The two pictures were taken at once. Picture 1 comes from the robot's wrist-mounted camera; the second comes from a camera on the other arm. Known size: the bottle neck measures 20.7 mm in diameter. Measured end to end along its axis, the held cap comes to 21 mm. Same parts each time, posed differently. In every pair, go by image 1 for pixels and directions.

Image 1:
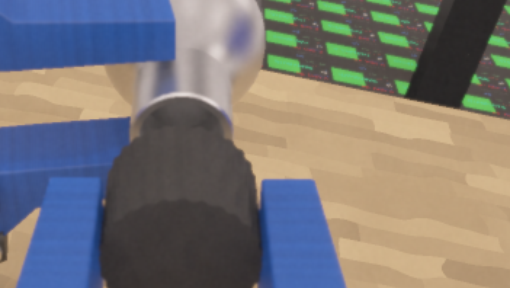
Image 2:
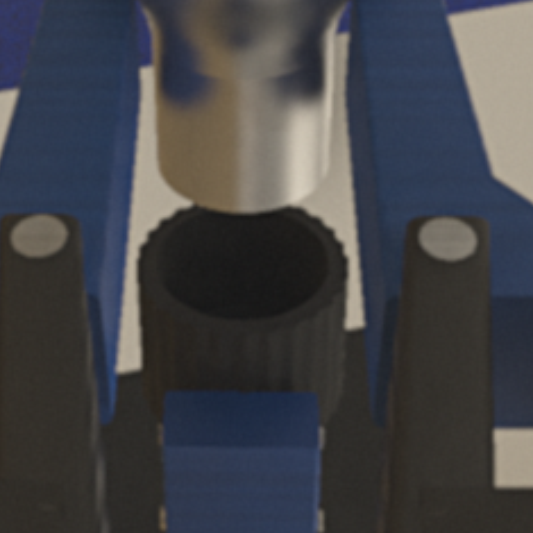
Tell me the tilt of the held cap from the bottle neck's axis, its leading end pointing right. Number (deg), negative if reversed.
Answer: 0
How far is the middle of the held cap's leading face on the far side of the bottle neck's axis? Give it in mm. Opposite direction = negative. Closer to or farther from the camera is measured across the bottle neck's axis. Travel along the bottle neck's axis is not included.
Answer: 0
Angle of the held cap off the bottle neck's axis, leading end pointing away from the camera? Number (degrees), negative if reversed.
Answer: 0
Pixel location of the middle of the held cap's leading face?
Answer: (180, 187)

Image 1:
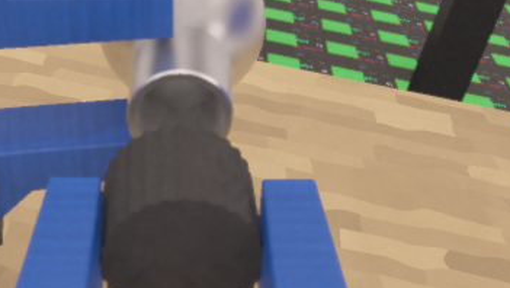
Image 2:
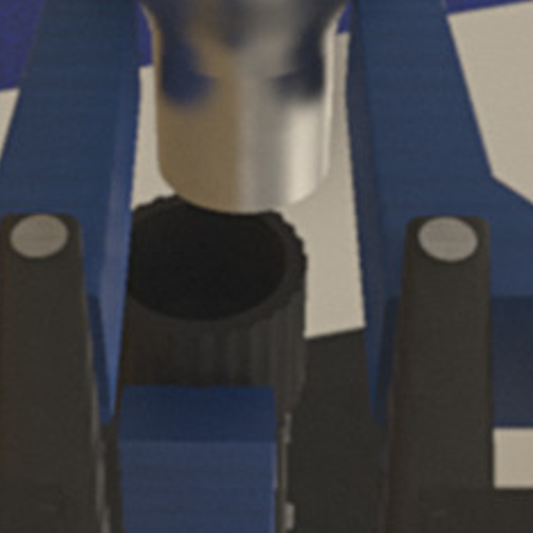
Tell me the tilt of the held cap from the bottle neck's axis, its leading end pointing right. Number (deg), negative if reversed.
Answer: -3
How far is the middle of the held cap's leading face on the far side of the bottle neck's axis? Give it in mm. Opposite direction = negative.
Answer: 5
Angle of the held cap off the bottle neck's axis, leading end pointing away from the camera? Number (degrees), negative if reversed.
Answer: 0
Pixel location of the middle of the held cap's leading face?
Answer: (177, 187)

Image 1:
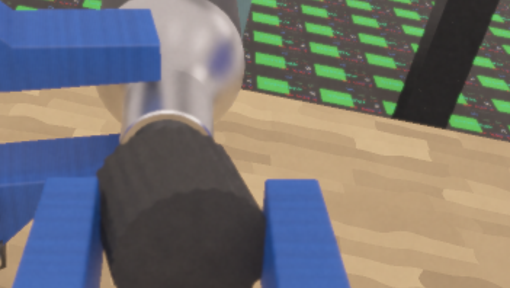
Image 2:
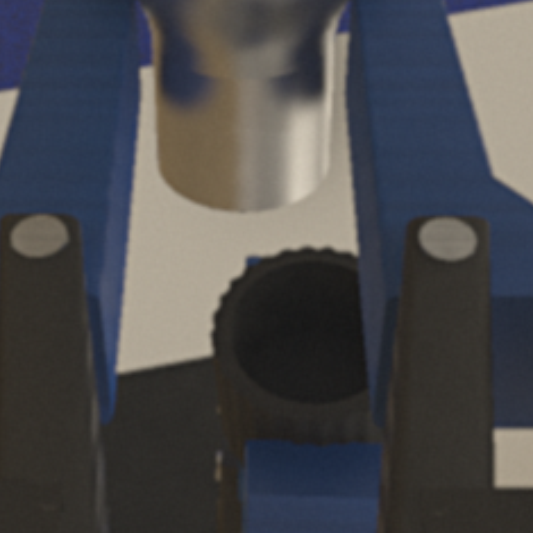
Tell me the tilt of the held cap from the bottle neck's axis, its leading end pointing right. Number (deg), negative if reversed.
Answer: -14
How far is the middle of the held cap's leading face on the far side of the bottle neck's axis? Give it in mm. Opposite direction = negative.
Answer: -9
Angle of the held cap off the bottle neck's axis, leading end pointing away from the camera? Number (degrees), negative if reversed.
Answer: 4
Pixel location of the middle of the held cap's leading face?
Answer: (163, 192)

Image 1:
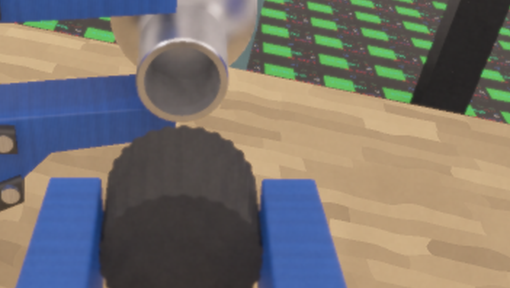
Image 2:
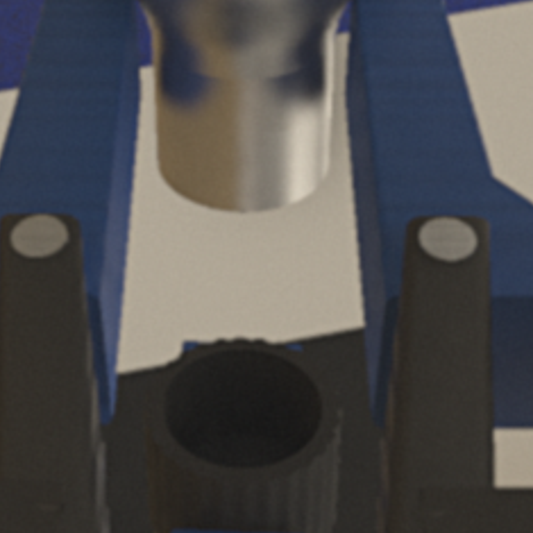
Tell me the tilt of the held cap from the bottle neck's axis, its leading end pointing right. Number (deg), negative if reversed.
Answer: 0
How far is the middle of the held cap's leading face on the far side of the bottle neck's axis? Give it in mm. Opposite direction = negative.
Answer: 0
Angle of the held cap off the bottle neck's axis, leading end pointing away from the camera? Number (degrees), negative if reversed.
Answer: 0
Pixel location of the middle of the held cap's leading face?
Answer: (181, 189)

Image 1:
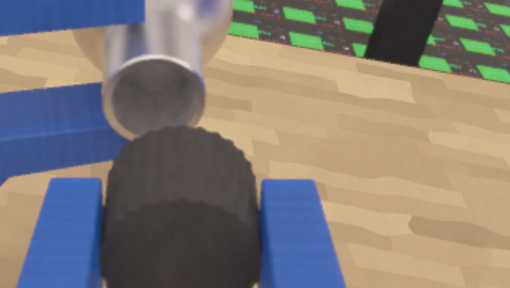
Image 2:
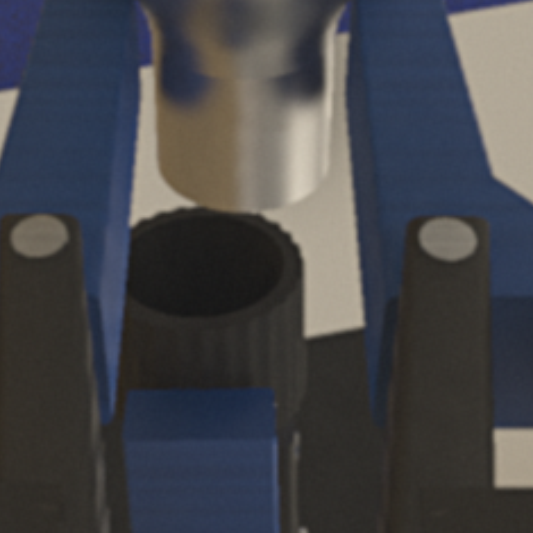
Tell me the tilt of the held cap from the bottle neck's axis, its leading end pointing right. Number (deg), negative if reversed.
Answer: 3
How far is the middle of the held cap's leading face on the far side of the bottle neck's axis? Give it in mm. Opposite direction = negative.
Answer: 6
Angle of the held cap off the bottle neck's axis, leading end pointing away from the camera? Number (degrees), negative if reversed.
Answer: 2
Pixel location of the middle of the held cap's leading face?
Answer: (180, 187)
